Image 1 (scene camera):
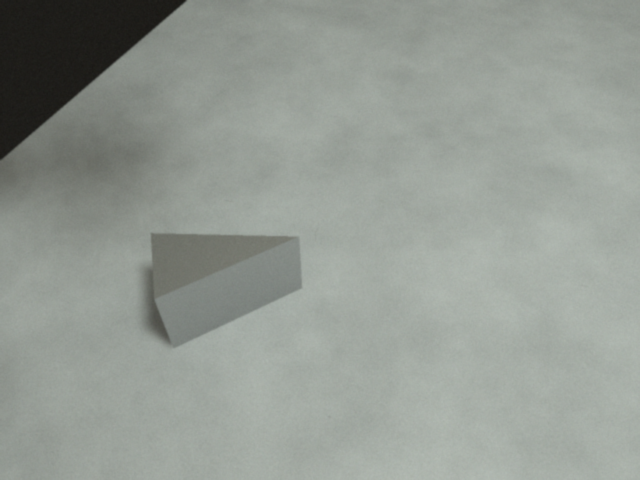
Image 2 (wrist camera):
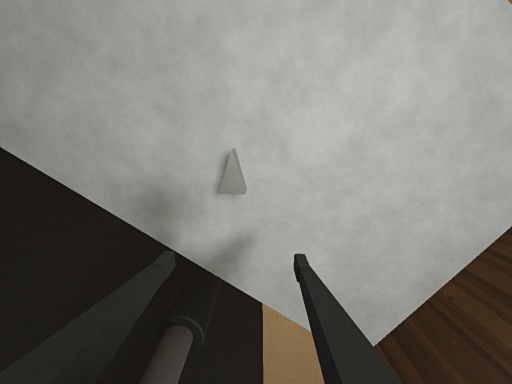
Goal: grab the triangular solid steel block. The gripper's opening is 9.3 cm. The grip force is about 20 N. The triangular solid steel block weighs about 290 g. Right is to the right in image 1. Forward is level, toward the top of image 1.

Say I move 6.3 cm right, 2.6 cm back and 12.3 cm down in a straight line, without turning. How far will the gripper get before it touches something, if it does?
About 12.8 cm
